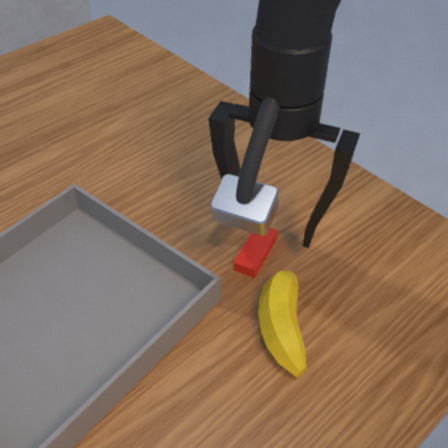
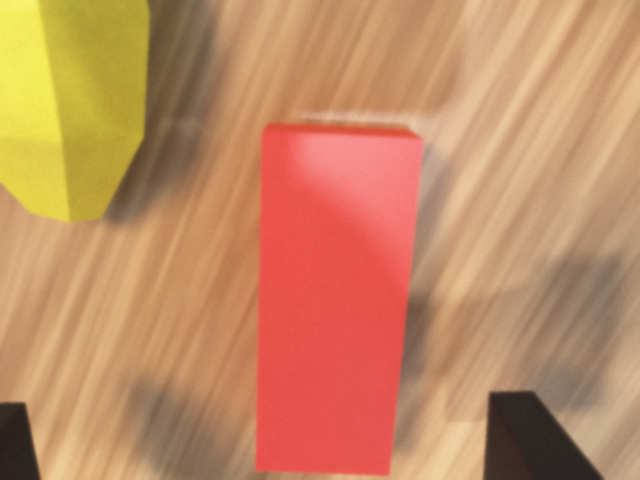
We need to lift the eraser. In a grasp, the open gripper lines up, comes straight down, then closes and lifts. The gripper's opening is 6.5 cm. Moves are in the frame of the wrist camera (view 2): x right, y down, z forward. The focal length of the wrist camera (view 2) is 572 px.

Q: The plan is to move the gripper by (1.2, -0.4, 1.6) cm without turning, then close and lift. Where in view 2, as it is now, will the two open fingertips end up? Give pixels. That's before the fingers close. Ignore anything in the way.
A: (151, 406) and (527, 398)

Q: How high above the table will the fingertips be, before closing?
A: 0.7 cm

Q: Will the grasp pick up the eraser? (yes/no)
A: yes

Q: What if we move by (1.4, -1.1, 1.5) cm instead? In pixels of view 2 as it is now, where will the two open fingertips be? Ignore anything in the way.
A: (159, 368) and (538, 360)

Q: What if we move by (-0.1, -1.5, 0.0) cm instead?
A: (31, 366) and (476, 356)

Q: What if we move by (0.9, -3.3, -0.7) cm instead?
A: (76, 244) and (563, 232)
